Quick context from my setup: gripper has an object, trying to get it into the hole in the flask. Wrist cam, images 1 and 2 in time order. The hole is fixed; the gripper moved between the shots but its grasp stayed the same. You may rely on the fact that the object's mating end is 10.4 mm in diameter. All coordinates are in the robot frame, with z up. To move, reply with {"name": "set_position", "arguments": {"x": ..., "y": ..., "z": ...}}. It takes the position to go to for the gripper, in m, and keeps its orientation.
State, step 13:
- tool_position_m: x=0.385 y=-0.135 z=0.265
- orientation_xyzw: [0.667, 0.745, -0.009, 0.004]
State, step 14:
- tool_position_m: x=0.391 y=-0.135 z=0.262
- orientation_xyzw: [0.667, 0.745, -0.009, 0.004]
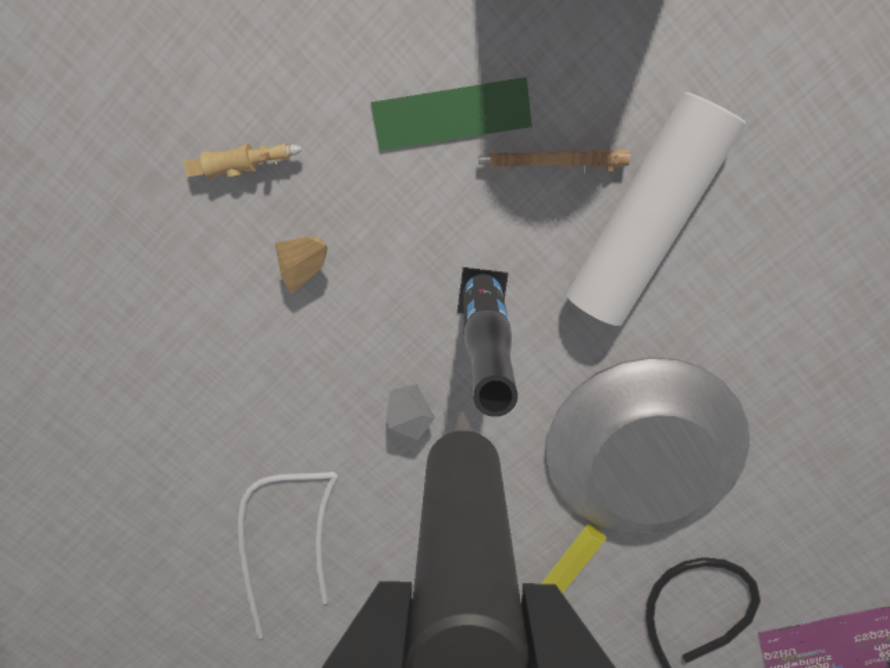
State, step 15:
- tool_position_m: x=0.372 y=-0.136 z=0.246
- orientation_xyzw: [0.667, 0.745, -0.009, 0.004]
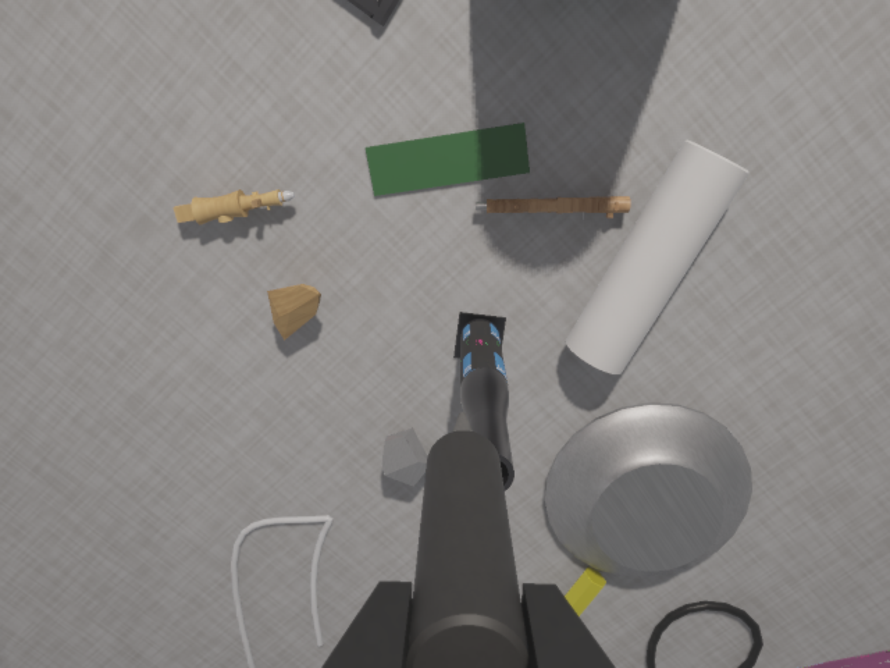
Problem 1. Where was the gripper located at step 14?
x=0.391 y=-0.135 z=0.262
